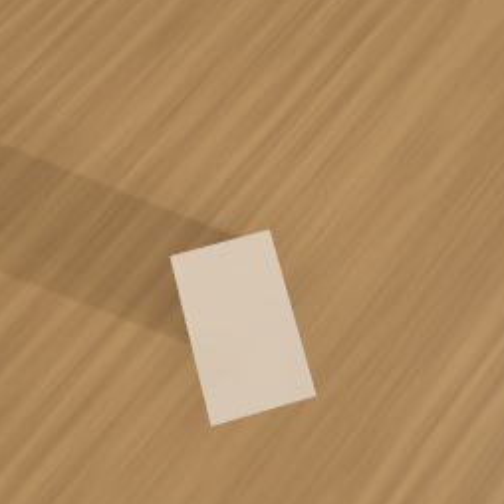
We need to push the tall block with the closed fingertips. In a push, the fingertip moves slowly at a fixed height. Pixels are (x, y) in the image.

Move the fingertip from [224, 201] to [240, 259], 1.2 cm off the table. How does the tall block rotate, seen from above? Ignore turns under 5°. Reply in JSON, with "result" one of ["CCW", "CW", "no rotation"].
{"result": "CW"}
